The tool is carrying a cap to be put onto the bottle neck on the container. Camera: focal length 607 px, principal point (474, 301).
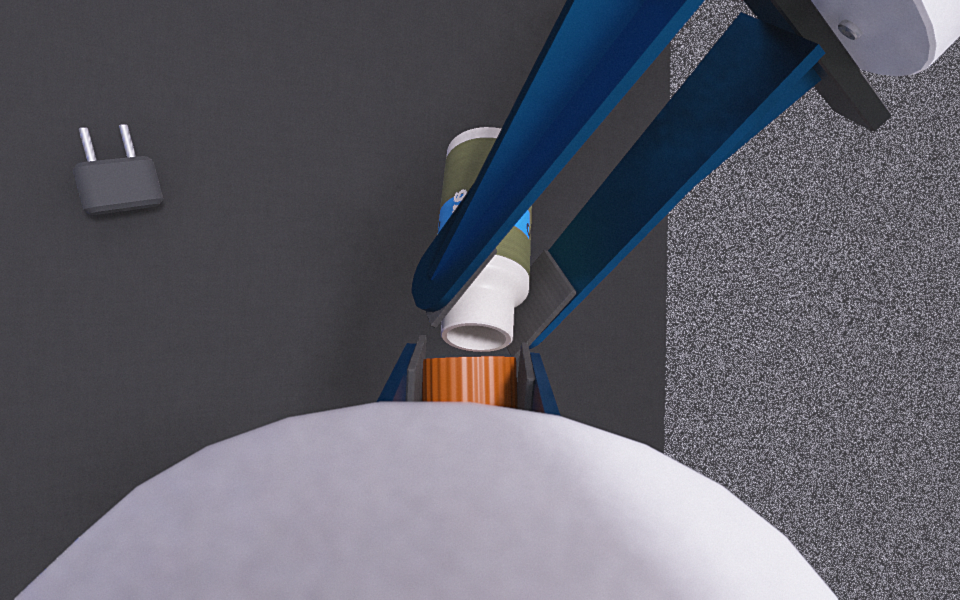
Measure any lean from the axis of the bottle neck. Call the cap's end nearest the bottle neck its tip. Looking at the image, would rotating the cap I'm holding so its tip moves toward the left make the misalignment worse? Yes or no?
Yes
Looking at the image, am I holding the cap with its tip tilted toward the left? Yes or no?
Yes
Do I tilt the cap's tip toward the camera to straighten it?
No.
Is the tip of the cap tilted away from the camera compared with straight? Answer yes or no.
no
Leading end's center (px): (468, 358)
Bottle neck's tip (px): (476, 338)
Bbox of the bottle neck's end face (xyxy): [440, 322, 512, 352]
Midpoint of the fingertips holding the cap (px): (471, 374)
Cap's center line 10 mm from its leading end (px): (469, 397)
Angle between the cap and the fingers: 69 degrees
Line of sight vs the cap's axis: 88 degrees
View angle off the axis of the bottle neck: 66 degrees
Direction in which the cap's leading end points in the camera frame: [-0.02, -0.99, 0.13]
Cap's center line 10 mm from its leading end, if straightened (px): (465, 395)
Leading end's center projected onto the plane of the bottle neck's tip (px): (470, 336)
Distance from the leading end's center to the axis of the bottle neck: 1.9 mm
